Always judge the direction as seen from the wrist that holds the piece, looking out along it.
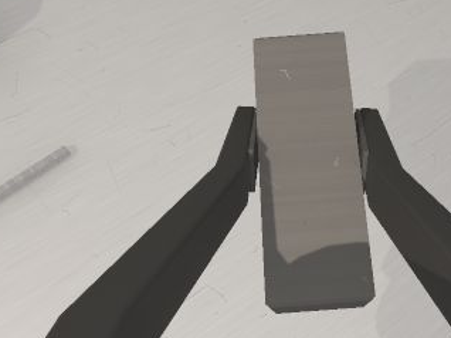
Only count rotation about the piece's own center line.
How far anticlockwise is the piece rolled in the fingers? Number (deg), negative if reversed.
2.3
